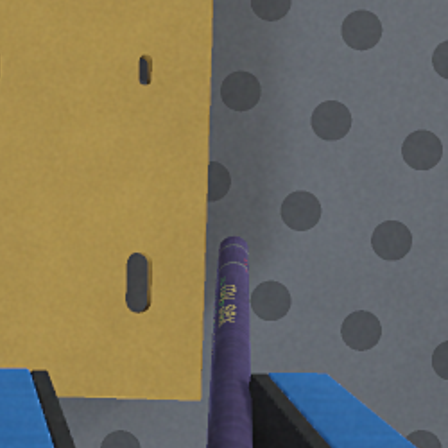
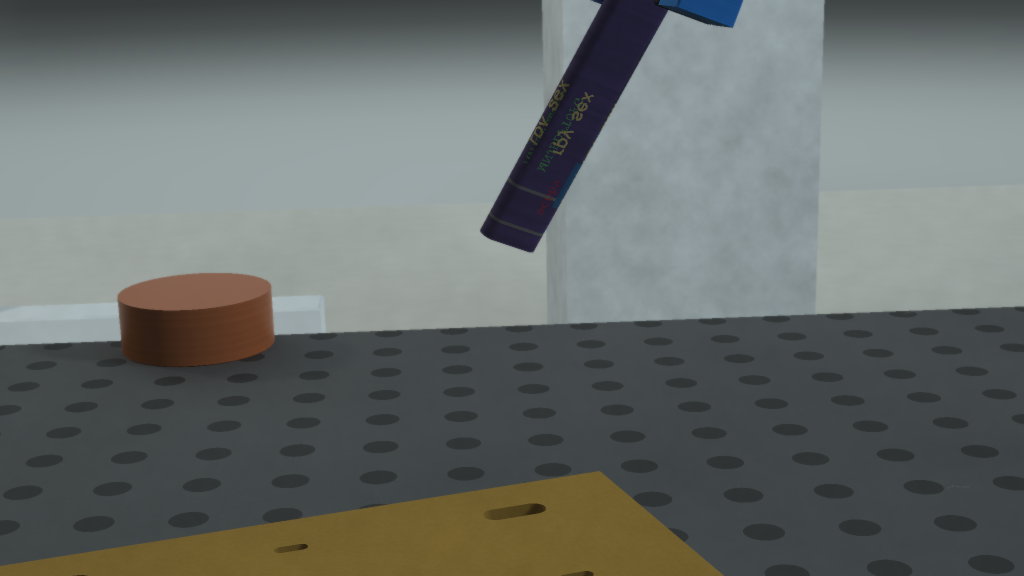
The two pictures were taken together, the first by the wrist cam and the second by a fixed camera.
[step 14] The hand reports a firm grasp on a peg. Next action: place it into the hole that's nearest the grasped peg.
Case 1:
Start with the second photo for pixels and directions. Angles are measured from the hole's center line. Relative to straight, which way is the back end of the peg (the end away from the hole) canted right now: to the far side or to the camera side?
Camera side
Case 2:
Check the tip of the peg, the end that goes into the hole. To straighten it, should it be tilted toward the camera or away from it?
Toward the camera
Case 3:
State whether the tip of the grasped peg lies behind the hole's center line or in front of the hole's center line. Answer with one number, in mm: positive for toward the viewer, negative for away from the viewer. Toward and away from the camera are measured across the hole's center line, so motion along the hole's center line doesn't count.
-0.2
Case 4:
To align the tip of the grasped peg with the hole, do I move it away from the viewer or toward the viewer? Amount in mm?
0.2 mm toward
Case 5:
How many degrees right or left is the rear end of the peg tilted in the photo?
28° right.
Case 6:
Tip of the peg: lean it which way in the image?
Right
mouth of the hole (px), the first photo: (139, 282)
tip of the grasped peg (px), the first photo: (231, 272)
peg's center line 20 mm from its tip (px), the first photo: (230, 334)
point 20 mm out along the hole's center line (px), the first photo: (171, 278)
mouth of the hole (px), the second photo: (514, 511)
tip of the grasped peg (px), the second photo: (507, 240)
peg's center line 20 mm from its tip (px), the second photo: (565, 134)
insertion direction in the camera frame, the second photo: [0.02, 0.97, 0.25]
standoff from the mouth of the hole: 46.6 mm
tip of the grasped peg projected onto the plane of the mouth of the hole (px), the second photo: (513, 511)
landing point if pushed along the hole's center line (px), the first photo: (140, 282)
